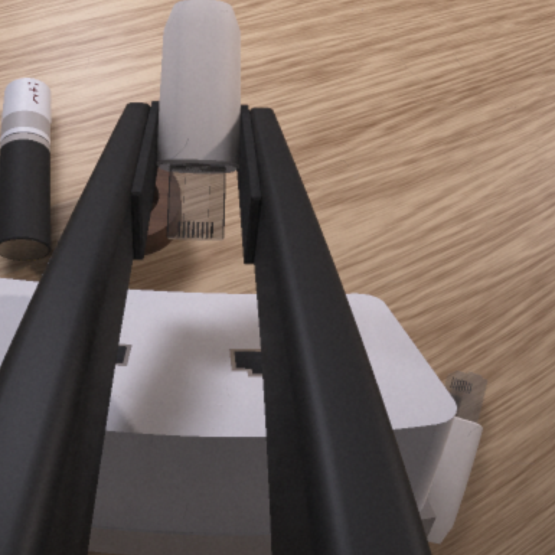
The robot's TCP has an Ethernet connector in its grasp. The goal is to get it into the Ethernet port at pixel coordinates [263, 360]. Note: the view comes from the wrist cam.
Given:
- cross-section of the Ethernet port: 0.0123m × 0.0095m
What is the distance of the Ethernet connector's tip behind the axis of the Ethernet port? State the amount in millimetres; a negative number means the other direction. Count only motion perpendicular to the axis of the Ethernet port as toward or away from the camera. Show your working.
Leading end at [195, 239], Ethernet port at [263, 360]
Gap along the axis ≈ 26.4 mm
Pushed straight in, it lands at [190, 349]
Its miss has a component of 6.7 px away from the viewer
Scale that way ≈ 2.31 px/mm
Offset = 6.7 / 2.31 = 2.9 mm
Answer: 2.9
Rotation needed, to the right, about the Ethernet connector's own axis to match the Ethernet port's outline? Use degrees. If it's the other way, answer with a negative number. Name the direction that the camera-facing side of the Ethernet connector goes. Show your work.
Across its leading end, its midline runs from [167, 238] to [223, 240]
Matched to the Ethernet port, that would run from [167, 238] to [223, 240]
So it's rolled about 0°
Answer: 0
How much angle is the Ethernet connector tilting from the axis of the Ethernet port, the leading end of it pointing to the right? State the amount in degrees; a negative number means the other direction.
2
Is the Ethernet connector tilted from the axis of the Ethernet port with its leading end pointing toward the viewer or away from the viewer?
Toward
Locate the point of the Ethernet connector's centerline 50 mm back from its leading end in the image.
[202, 18]
